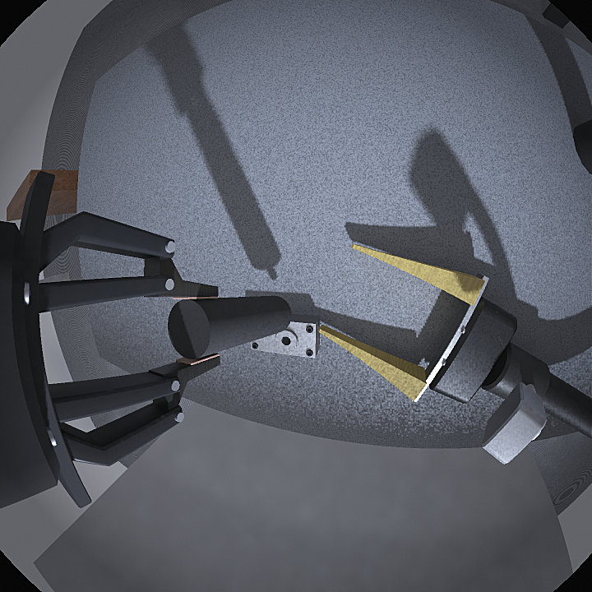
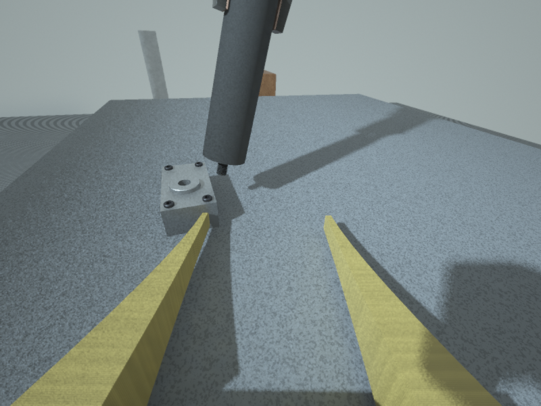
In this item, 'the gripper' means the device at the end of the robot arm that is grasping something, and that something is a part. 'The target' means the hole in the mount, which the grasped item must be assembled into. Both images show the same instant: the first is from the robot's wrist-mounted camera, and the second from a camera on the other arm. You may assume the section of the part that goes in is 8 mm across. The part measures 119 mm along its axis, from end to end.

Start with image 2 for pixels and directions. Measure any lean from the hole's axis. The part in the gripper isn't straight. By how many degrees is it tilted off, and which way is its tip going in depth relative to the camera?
4°, tip toward the camera
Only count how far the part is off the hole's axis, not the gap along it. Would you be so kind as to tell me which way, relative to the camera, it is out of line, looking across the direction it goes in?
Away from the camera
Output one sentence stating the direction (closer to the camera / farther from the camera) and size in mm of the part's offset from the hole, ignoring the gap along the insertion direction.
The part is 5.8 mm farther from the camera.
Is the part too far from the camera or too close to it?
Too far from the camera, by 5.8 mm.
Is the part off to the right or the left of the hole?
It's off to the right.
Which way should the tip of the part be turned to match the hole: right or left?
Right
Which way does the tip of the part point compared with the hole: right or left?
Left
